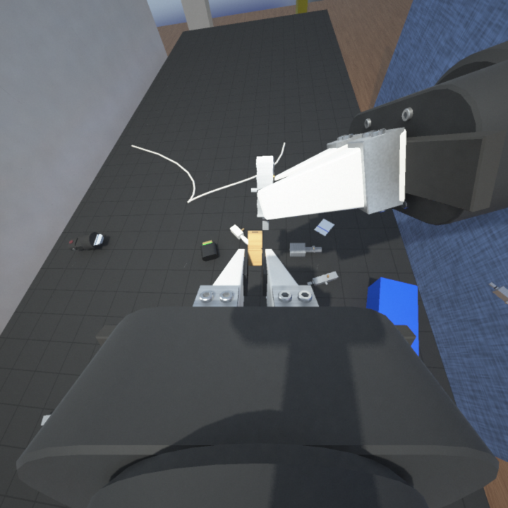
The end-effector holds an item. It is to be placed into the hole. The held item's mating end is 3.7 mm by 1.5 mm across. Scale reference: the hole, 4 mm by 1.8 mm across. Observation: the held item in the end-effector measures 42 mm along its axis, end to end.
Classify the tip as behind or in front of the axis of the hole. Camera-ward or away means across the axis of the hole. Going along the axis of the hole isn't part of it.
in front
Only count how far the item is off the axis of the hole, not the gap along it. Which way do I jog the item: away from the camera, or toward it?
away
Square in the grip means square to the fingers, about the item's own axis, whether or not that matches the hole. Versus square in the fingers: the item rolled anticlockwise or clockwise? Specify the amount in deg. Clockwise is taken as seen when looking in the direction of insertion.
Hard to tell from this view: probably between 73 degrees clockwise and 6 degrees anticlockwise. A closer look or another angle would help.
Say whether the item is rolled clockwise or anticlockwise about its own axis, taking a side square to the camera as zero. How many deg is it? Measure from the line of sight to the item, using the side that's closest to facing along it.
Unclear from this view: somewhere between 56 degrees clockwise and 23 degrees anticlockwise. A closer look or another angle would help.
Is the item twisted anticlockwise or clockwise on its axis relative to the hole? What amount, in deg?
Hard to tell from this view: probably between 34 degrees clockwise and 45 degrees anticlockwise. I'd look again from closer, or from another side.
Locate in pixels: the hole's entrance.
(255, 232)
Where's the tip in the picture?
(265, 229)
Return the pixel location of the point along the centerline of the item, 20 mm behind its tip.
(265, 197)
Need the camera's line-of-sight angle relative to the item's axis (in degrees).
76 degrees
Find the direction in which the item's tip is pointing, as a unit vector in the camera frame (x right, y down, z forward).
[0.02, 0.93, 0.36]
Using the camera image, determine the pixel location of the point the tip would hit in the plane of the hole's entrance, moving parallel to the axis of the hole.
(265, 234)
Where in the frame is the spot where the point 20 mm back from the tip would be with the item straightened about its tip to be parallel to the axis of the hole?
(266, 197)
